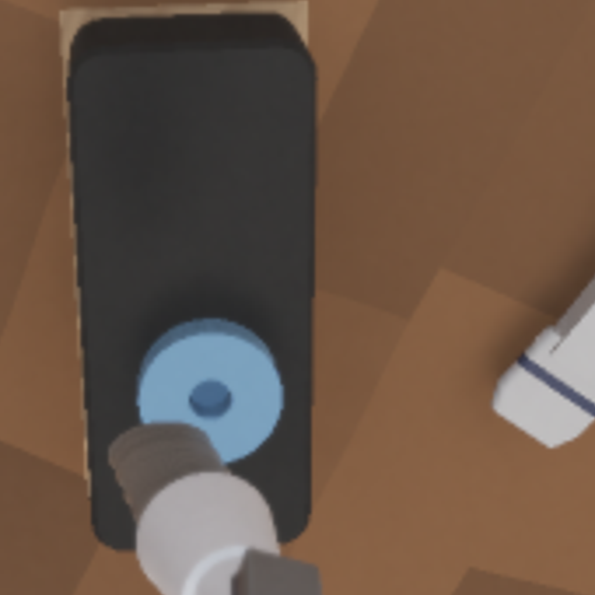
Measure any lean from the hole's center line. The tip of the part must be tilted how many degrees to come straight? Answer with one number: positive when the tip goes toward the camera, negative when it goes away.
+3°
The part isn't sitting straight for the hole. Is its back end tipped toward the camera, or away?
Toward
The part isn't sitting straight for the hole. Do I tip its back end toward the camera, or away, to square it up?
Away
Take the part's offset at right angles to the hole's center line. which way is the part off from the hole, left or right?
left
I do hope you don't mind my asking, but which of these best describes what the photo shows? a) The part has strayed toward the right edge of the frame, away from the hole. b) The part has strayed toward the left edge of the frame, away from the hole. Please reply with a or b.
b
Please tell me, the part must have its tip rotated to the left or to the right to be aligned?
To the right.
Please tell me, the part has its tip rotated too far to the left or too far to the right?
Too far to the left.
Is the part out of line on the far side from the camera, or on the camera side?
On the camera side, 3 mm.
